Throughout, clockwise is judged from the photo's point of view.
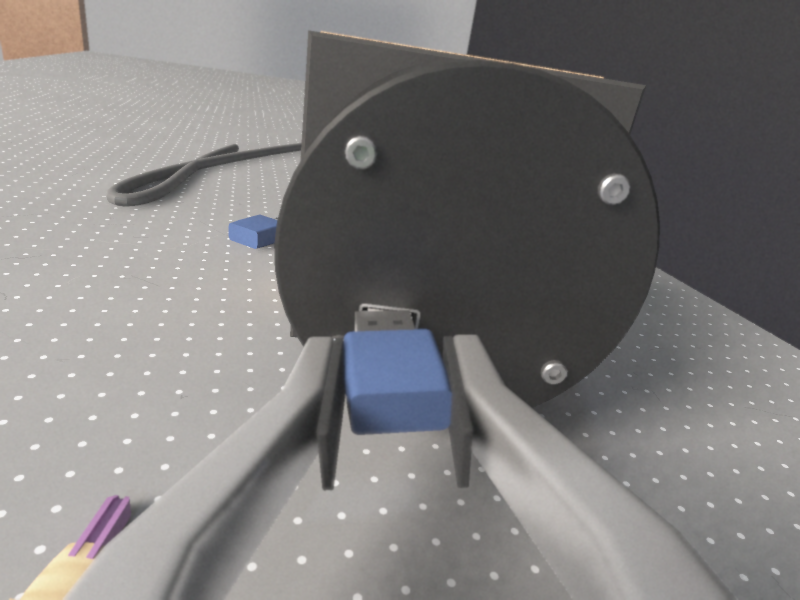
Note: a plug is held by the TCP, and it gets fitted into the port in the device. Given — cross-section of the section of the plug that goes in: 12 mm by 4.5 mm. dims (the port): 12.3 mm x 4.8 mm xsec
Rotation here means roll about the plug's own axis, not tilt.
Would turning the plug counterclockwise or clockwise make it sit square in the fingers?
counterclockwise
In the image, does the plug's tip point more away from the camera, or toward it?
away
